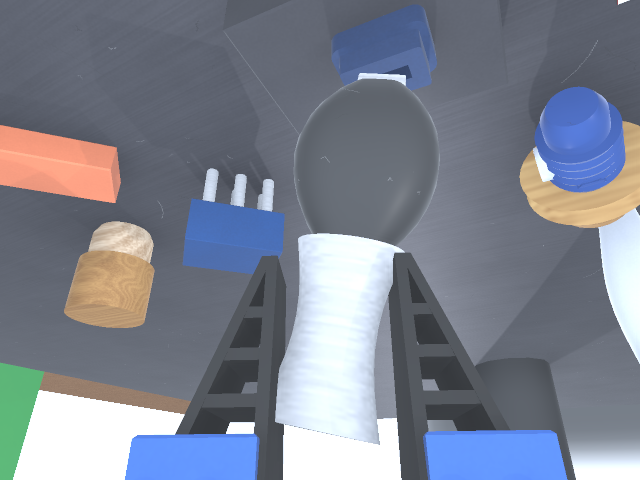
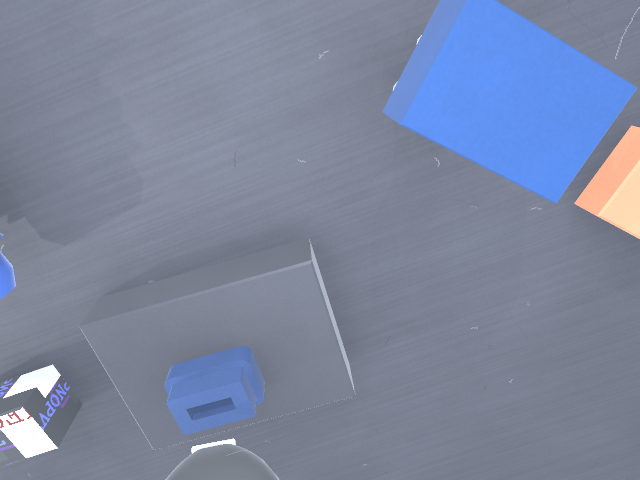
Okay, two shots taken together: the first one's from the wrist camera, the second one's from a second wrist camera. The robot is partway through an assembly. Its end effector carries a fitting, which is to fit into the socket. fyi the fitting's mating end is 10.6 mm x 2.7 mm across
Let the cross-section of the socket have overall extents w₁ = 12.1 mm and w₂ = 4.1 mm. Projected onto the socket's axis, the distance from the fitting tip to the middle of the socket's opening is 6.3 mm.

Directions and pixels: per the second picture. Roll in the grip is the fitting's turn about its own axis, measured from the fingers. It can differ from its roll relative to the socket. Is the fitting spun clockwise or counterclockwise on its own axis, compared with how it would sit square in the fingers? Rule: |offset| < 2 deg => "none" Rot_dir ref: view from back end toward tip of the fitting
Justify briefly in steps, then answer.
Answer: Across its tip, its midline runs from [193, 450] to [234, 442]
Square in the fingers, that would run from [193, 448] to [234, 443]
So it's rolled about 6° counterclockwise
=> counterclockwise
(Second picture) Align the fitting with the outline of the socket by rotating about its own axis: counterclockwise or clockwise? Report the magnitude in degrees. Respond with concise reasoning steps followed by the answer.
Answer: Across its tip, its midline runs from [193, 450] to [234, 442]
Matched to the socket, that would run from [194, 454] to [232, 438]
So it's rolled about 17° clockwise
=> 17 deg counterclockwise
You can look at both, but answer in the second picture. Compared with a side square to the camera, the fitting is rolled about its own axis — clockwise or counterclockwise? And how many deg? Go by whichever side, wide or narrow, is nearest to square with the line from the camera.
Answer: 1 deg counterclockwise
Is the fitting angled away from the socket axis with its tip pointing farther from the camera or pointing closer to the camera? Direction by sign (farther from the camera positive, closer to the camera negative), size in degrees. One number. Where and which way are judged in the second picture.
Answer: 5
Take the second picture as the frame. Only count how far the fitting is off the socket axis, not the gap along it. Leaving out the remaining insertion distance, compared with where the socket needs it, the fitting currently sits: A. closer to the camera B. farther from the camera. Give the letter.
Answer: B
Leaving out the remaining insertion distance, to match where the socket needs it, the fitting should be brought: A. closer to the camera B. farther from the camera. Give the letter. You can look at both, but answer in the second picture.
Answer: A
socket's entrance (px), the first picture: [386, 79]
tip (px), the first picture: [382, 78]
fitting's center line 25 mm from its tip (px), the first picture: [365, 170]
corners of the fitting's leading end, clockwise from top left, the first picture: [360, 72], [405, 75], [404, 83], [361, 81]
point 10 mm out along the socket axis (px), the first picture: [388, 109]
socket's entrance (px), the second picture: [211, 409]
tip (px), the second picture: [213, 446]
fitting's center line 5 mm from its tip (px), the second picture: [215, 461]
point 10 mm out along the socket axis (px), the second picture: [205, 440]
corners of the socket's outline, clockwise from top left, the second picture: [186, 409], [230, 397], [236, 408], [192, 420]
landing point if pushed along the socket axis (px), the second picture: [217, 427]
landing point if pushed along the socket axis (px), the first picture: [381, 59]
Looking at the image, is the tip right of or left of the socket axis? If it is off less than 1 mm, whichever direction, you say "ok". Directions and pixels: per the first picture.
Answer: ok
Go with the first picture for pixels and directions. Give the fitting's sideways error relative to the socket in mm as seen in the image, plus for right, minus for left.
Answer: -0.8 mm
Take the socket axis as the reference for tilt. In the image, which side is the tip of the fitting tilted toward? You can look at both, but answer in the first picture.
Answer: Right
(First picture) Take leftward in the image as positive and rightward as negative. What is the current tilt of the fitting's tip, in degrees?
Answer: -12°
